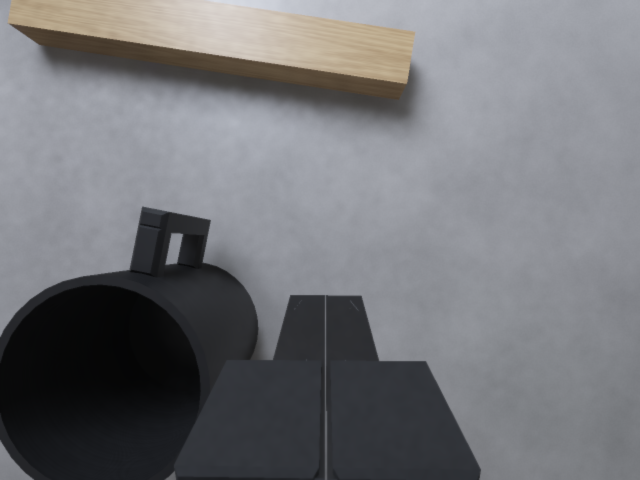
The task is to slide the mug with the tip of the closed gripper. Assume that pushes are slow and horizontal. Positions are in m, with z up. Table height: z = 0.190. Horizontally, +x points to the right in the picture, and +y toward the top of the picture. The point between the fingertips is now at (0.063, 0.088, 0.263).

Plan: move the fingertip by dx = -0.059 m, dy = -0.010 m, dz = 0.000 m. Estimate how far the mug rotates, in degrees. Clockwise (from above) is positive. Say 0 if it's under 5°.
0

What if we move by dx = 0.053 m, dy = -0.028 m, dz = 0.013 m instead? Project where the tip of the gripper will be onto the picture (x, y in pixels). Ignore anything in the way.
(480, 408)

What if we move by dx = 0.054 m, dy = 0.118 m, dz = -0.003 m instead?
(462, 18)

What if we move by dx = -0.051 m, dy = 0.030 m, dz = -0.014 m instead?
(209, 240)

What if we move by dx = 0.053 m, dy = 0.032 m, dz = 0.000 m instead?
(462, 234)
